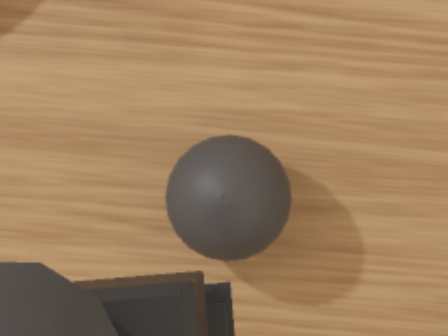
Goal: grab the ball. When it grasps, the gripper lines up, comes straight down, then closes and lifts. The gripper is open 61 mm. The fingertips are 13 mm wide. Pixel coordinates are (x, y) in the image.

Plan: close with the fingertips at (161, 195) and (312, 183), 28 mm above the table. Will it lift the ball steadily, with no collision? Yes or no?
Yes
